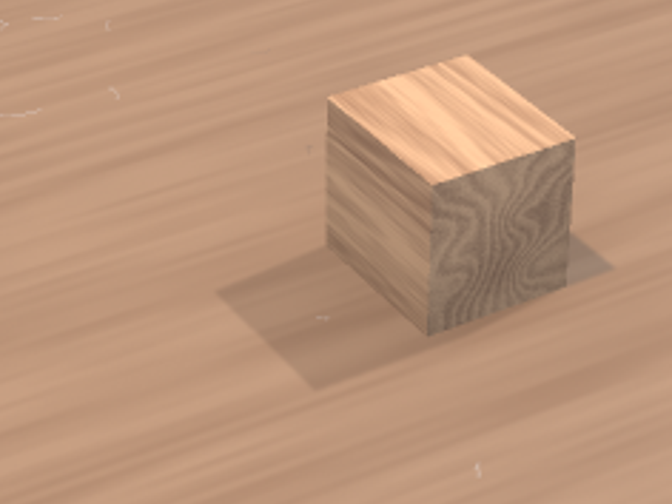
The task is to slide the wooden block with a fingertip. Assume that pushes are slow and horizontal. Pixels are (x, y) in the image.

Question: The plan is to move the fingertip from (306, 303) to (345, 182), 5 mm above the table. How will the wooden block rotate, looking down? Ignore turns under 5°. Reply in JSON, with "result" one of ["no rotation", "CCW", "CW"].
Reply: {"result": "CW"}
